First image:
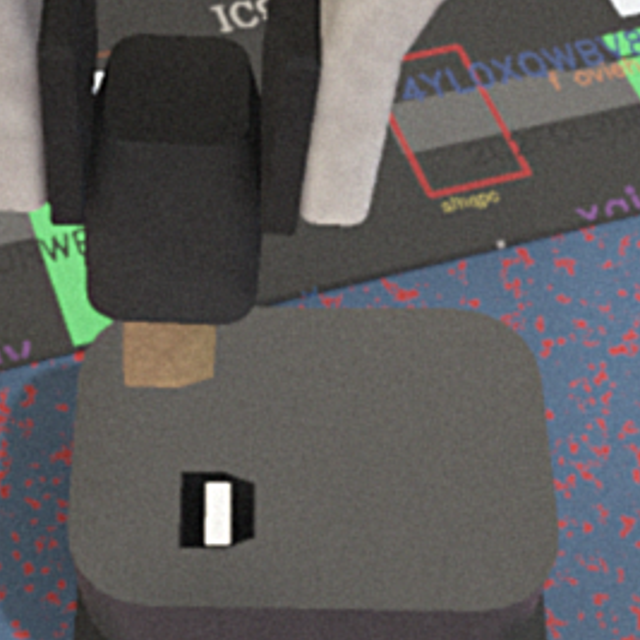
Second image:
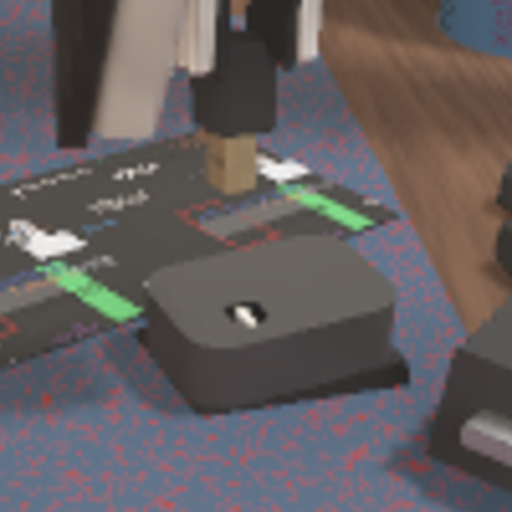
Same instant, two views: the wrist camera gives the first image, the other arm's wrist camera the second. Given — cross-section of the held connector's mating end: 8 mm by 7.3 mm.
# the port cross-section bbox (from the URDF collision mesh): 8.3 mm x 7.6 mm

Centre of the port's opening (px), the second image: (246, 313)
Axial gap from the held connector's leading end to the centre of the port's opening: 29.1 mm
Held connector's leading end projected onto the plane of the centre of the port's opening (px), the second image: (228, 314)
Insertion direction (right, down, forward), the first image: [0.04, 0.55, 0.83]
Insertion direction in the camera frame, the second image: [0.07, 0.89, 0.45]
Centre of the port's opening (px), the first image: (217, 509)
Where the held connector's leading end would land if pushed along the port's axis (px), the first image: (182, 498)
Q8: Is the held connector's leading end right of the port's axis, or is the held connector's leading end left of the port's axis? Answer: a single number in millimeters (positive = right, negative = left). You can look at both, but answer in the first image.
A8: -3.4
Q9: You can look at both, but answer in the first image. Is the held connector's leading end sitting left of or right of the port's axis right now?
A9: Left
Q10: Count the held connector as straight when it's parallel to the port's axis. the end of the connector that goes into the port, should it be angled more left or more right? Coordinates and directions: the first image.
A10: right
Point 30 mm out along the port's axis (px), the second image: (252, 181)
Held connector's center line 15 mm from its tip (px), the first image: (173, 228)
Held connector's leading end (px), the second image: (233, 186)
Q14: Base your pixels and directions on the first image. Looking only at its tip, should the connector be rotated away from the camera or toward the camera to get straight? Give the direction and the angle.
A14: Away from the camera, 8°
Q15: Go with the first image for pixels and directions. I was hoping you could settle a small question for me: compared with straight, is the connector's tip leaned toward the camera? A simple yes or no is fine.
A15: Yes
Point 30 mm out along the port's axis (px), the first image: (211, 358)
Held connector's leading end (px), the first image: (170, 350)
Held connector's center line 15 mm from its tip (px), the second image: (233, 110)
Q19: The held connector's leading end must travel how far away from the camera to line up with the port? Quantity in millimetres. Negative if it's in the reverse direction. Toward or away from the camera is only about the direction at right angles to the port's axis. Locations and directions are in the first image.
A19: -1.5
